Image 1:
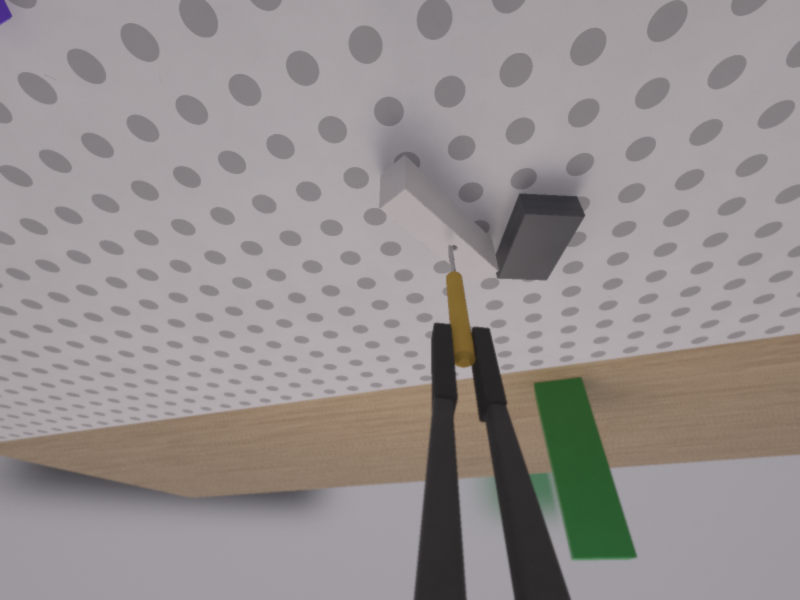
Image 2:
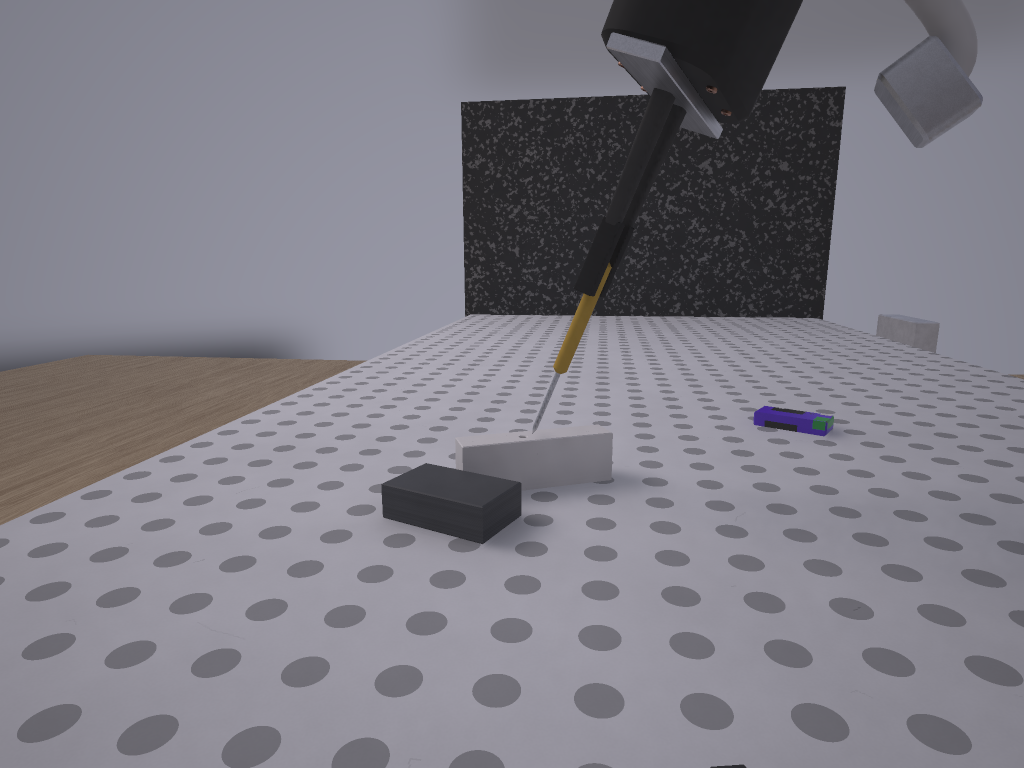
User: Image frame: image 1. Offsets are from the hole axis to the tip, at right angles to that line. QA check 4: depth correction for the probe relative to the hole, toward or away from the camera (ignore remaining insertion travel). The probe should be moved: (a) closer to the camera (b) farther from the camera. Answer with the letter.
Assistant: b
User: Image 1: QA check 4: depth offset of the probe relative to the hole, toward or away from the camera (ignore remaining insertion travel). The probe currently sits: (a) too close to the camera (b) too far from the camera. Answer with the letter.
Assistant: a
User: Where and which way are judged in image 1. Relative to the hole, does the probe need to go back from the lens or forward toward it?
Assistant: Back from the lens, 4.7 mm.
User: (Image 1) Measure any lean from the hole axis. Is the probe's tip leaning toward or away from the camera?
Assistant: It's leaning away from the camera.
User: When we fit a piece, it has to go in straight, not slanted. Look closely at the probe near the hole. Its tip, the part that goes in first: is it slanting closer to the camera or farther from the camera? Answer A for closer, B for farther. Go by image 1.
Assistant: B
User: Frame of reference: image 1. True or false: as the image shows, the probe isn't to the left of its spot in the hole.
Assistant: False
